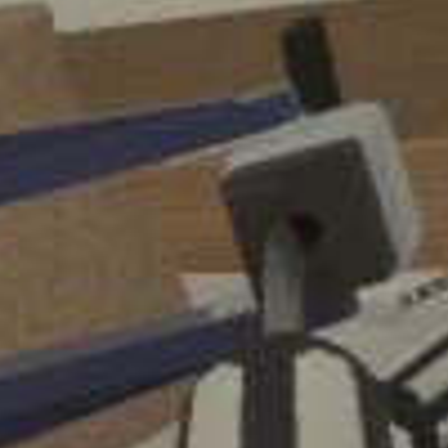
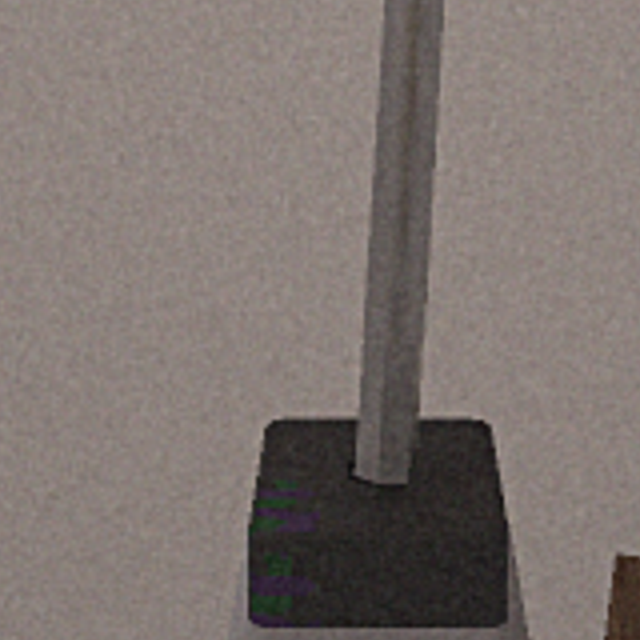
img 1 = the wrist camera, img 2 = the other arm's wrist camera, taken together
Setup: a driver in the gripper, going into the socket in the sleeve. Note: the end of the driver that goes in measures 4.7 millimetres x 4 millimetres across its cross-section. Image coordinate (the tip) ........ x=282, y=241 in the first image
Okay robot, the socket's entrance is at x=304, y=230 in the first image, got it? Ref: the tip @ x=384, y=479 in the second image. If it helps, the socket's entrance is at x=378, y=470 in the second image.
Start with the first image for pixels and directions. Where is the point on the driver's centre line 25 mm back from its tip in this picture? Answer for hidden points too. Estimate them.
x=284, y=303

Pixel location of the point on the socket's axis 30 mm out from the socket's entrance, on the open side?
x=257, y=302

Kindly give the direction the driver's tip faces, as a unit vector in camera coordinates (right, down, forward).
[0.04, -0.03, 1.00]

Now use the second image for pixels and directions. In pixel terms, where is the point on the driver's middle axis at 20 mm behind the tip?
x=402, y=200

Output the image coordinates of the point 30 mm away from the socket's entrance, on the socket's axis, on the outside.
x=378, y=76

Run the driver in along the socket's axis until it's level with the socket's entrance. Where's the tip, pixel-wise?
x=384, y=490

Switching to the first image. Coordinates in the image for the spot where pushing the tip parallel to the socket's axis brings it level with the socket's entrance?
x=283, y=239

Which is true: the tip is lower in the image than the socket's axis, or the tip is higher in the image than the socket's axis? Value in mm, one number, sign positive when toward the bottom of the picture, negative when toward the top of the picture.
1.4

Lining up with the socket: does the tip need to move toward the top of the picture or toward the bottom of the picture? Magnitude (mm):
1.4 mm up

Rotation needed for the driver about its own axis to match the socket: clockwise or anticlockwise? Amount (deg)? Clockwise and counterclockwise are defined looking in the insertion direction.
Can't tell exactly from this view: probably between 3° anticlockwise and 32° anticlockwise. I'd look again from closer, or from another side.

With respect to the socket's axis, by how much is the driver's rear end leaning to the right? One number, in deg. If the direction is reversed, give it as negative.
11

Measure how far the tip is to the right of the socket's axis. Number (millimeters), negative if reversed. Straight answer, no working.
-2.8

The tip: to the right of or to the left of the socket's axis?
Left
